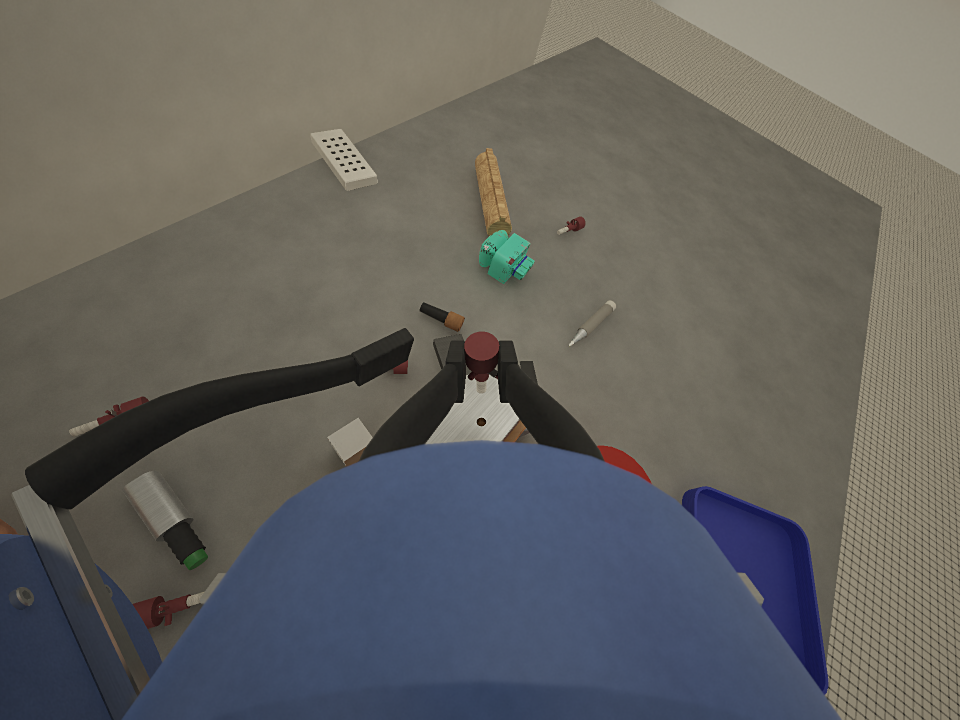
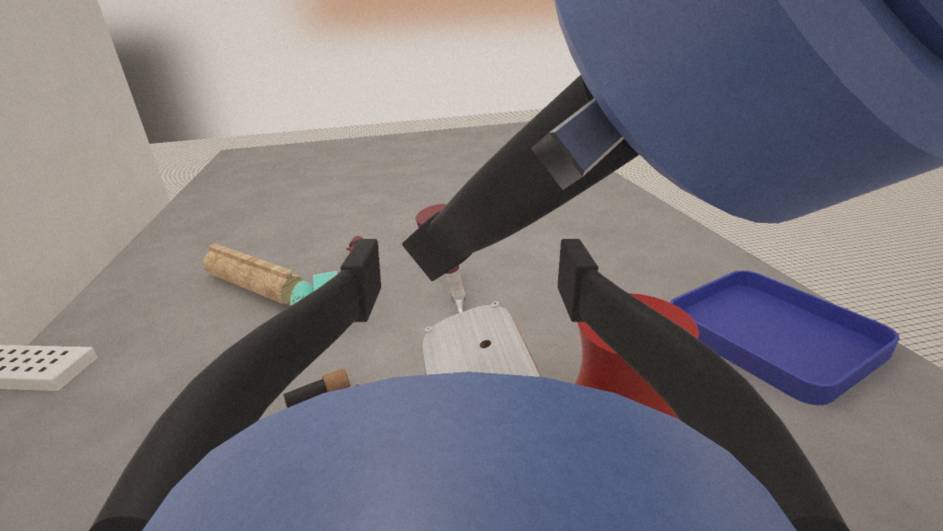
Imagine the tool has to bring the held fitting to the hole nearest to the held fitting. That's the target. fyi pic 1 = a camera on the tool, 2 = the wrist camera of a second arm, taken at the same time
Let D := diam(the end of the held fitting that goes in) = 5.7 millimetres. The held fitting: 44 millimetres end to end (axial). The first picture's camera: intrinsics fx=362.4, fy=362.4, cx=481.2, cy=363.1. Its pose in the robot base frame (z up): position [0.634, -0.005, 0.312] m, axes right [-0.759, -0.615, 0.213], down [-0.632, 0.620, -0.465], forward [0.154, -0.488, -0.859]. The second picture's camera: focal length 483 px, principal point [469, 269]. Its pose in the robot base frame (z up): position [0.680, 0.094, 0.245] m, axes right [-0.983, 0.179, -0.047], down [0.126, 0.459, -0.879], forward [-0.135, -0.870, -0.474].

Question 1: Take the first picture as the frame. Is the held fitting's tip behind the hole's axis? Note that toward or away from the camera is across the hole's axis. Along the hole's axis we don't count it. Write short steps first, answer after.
The first picture: tip at [481, 389], hole at [481, 421]
The second picture: tip at [459, 296], hole at [485, 344]
Let g be the gap along the axis, d the offset away from the first picture's camera, and s the offset to the right in the first picture
s ≈ -0.3 mm
In the first picture it looks 18.2 mm out along the axis: 0.48 g + 0.88 d = 18.2
In the second picture it looks 24.8 mm out along the axis: 0.78 g + 0.5 d + 0.37 s = 24.8
Solving: g = 28.7 mm, d = 5.0 mm
Answer: Yes
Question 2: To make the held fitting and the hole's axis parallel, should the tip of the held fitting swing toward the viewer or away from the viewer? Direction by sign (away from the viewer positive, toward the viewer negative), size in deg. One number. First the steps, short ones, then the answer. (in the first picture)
If it were straight, the held fitting would be seen about 34° from end-on
It's seen about 27° from end-on
Its rear end leans 34 - 27 = 7° toward the viewer, so its tip points away from the viewer
Answer: -7
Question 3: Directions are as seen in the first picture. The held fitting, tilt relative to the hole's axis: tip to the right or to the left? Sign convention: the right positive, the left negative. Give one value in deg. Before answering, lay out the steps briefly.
Tip at [481, 389]
30 mm back along its center line: [481, 361]
If it were straight, that would be at [481, 356]
The difference has a component of 0.0 px to the left
At about 2.0 px/mm, that's 0.0 / 2.0 = 0.0 mm
Its rear end leans asin(0.0 / 30) = 0° that way
Answer: 0
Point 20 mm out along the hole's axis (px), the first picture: [481, 405]
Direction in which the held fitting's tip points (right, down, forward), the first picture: [-0.01, 0.52, 0.86]
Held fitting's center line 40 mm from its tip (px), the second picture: [437, 222]
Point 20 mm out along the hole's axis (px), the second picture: [473, 312]
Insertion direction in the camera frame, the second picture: [0.30, 0.82, 0.49]
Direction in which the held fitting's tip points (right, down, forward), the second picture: [0.22, 0.79, 0.57]
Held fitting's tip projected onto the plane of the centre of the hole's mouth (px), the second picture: [477, 341]
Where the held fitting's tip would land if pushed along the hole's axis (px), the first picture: [481, 414]
